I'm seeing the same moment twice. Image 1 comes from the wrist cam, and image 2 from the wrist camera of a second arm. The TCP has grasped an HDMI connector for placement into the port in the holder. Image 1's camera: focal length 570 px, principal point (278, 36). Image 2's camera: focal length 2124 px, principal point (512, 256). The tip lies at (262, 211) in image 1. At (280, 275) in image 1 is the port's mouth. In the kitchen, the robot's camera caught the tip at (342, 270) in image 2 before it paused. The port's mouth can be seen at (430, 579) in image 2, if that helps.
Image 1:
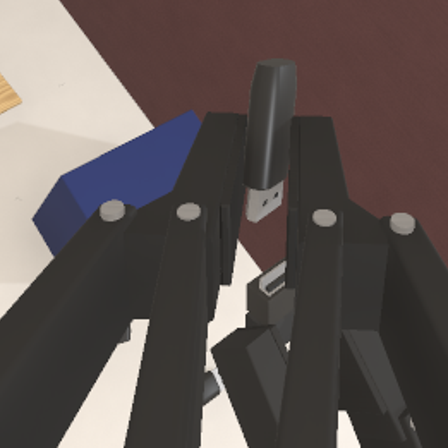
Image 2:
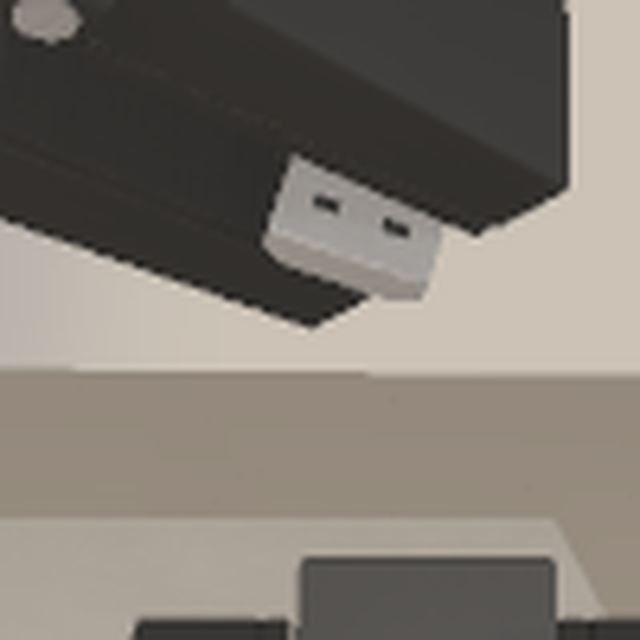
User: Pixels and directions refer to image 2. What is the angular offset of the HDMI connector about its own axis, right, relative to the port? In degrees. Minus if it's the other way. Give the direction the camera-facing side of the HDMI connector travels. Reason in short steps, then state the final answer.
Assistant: Across its tip, its midline runs from (262, 242) to (421, 298)
Matched to the port, that would run from (261, 255) to (424, 286)
So it's rolled about 16° right
Final answer: +16
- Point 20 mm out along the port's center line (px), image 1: (282, 220)
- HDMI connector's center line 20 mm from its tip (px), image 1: (268, 140)
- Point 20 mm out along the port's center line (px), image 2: (434, 345)
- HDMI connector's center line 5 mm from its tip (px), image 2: (357, 223)
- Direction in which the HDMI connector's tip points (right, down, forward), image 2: [-0.21, 0.80, -0.56]
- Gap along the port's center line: 27.1 mm
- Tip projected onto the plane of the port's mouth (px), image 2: (328, 580)
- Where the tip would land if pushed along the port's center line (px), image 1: (260, 288)
